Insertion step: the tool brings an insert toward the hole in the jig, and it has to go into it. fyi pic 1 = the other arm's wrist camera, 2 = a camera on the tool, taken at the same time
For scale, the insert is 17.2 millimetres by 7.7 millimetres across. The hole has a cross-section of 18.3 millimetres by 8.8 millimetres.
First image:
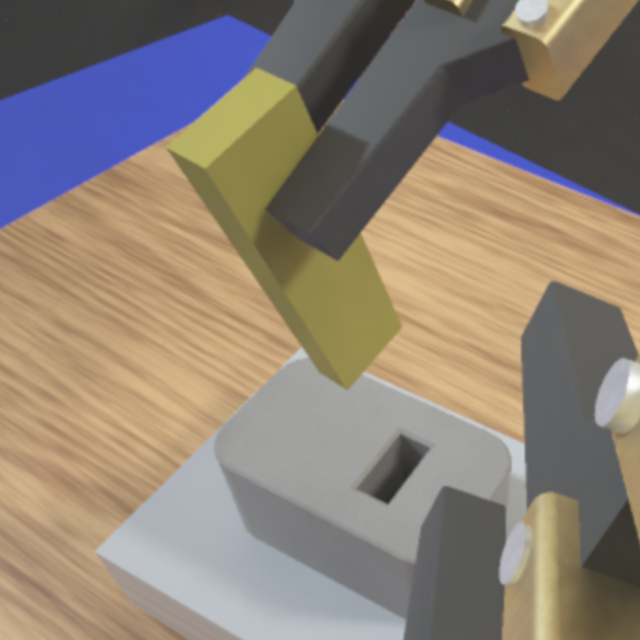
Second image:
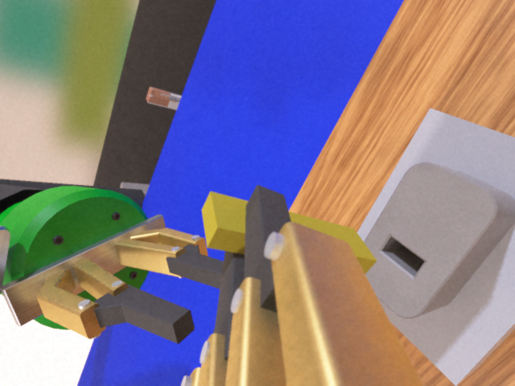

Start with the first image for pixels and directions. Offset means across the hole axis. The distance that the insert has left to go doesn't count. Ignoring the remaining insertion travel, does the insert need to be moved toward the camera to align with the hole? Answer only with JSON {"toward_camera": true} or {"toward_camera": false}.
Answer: {"toward_camera": true}

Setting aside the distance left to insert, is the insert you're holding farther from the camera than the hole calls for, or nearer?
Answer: Farther

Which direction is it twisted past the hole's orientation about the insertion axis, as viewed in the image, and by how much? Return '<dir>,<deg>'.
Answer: clockwise,8

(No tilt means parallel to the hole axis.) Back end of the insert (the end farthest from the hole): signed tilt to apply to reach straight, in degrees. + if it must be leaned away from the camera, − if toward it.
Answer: 10°

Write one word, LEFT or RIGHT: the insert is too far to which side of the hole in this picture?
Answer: LEFT

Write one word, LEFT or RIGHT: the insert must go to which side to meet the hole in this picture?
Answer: RIGHT

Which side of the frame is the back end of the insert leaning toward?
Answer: Left

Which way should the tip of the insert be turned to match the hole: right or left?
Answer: Left
